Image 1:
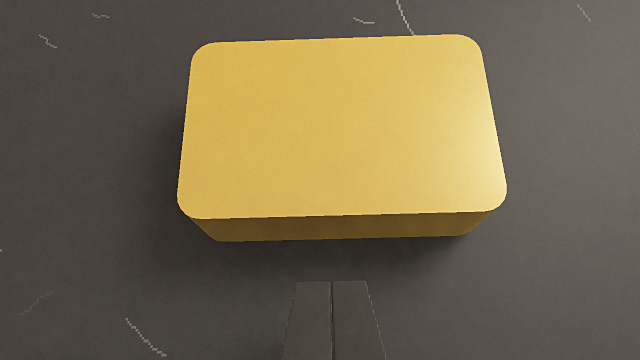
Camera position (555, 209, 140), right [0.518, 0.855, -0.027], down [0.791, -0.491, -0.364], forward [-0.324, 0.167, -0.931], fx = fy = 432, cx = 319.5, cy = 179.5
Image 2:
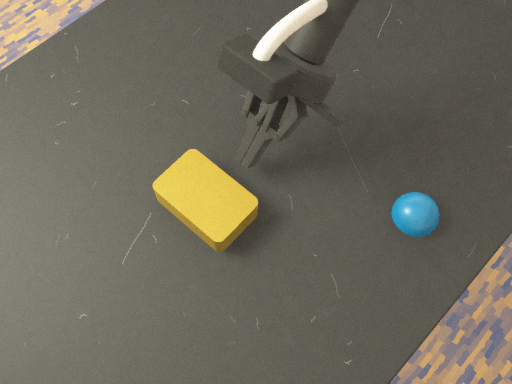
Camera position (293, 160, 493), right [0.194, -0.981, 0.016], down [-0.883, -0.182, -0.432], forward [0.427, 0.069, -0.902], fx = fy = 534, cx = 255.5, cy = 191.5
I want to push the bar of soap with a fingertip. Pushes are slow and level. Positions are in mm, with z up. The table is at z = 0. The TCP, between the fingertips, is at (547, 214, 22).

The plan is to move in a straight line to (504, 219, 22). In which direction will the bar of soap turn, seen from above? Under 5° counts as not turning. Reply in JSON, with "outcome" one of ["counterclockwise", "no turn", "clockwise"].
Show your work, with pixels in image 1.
The push goes from (331, 309) to (271, 171).
In image 1, it goes mostly up.
The center of mass is at (337, 139). Projected to the push's height, it's at (337, 127).
The push's line passes left of the center of mass.
Pushing up, left of the center of mass, turns it clockwise.
Answer: {"outcome": "clockwise"}
